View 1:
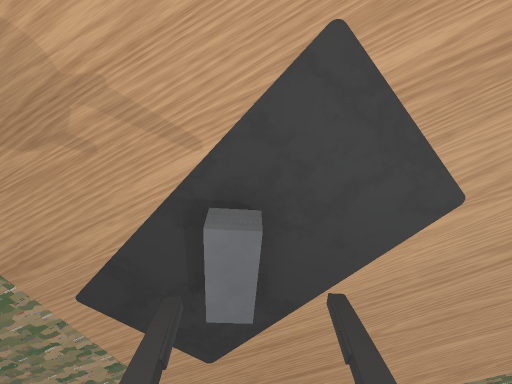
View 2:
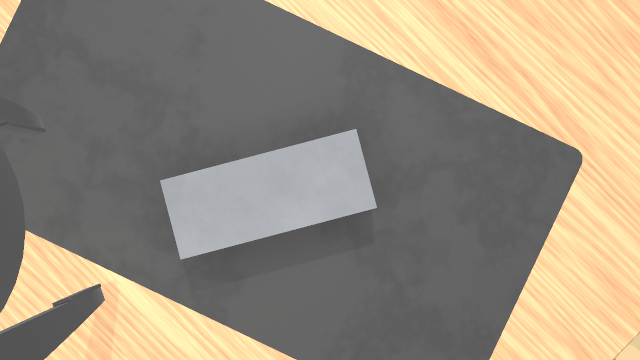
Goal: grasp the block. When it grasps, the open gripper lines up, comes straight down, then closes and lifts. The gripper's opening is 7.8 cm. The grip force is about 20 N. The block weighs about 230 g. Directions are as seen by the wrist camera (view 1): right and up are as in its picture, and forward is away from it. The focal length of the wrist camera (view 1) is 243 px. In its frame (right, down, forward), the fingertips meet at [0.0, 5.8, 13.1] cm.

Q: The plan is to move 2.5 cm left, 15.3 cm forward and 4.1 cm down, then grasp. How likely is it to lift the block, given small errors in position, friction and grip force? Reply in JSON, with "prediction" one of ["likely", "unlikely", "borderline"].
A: {"prediction": "likely"}
